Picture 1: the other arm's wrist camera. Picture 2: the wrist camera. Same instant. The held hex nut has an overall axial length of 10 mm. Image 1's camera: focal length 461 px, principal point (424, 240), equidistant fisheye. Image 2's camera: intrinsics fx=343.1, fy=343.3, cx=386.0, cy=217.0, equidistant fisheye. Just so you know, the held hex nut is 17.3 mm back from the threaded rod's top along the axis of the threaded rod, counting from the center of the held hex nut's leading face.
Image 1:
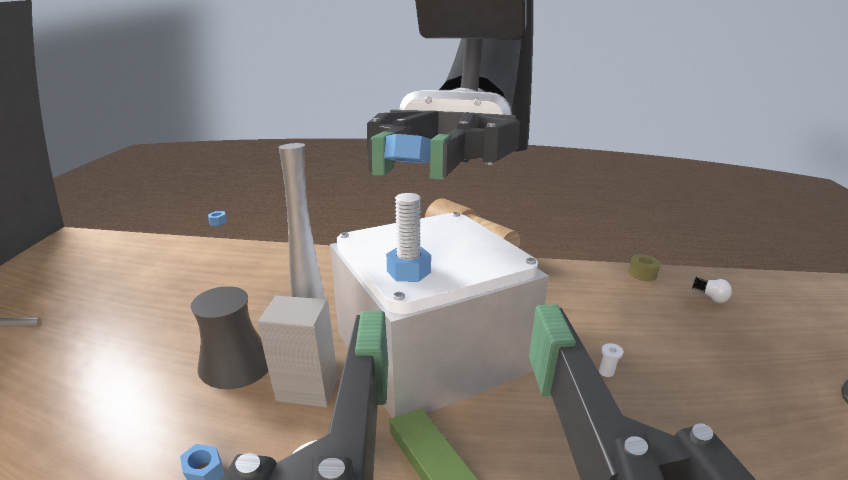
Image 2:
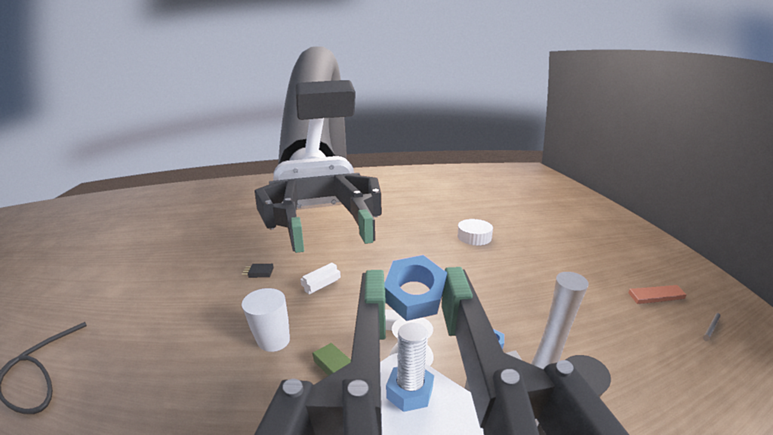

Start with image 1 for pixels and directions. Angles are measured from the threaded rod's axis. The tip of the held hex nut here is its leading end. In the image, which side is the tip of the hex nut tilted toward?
Left

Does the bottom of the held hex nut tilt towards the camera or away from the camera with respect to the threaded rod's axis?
Towards
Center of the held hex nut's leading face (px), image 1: (407, 160)
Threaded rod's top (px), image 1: (408, 196)
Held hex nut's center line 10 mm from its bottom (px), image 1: (410, 138)
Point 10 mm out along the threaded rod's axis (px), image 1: (407, 175)
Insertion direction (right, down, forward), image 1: [0.00, 0.91, 0.41]
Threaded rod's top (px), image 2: (412, 331)
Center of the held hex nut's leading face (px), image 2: (414, 295)
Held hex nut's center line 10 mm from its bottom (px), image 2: (415, 279)
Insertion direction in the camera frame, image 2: [0.01, 0.92, 0.39]
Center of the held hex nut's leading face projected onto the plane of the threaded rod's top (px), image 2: (412, 331)
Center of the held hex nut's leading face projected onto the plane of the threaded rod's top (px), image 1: (408, 196)

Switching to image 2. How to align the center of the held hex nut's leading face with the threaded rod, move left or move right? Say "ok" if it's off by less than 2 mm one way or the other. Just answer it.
ok
